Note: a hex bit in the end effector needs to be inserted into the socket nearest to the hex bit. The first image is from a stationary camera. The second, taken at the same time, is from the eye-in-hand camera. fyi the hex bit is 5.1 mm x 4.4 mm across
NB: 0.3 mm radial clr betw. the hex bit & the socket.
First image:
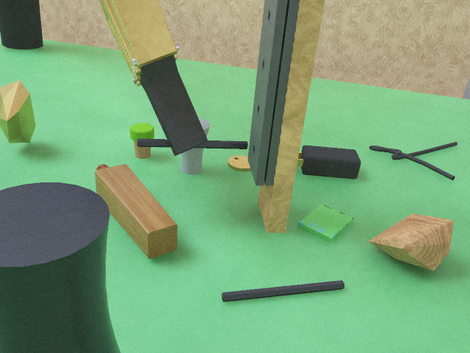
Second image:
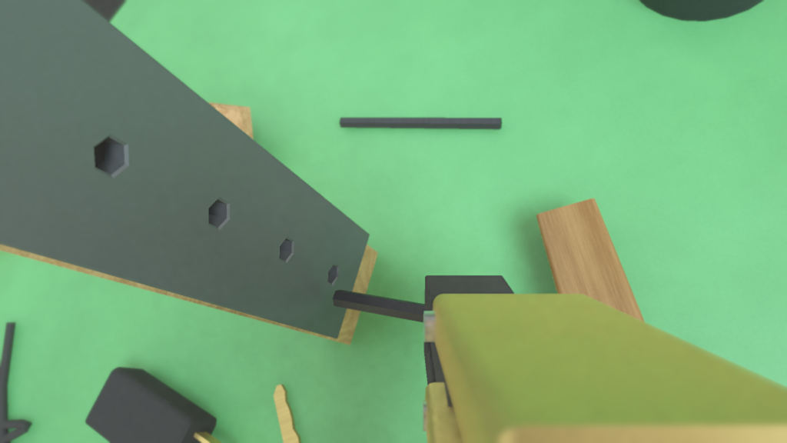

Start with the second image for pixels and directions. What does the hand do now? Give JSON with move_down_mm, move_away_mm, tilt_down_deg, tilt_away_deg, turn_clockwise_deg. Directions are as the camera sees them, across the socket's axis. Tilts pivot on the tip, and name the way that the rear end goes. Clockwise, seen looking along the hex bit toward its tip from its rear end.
{"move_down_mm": -6.0, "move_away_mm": 0.8, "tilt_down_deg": 4, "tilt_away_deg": 2, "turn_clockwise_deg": 18}
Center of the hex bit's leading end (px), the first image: (247, 145)
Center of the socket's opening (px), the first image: (253, 149)
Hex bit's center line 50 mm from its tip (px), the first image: (168, 143)
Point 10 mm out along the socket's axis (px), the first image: (238, 149)
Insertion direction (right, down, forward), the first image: [0.99, 0.01, 0.14]
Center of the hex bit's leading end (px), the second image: (336, 297)
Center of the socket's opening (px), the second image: (333, 274)
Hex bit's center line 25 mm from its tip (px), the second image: (418, 312)
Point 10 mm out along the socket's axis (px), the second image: (363, 282)
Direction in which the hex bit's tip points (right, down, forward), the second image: [-0.91, -0.10, 0.40]
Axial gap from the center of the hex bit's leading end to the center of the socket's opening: 3 mm
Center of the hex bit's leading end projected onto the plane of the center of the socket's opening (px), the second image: (326, 295)
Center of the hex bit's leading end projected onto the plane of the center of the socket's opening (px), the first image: (252, 145)
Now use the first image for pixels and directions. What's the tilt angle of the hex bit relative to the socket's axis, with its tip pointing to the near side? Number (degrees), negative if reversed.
-5
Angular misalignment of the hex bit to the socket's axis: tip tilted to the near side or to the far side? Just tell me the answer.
Far side
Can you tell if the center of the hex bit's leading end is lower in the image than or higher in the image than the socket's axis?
Higher
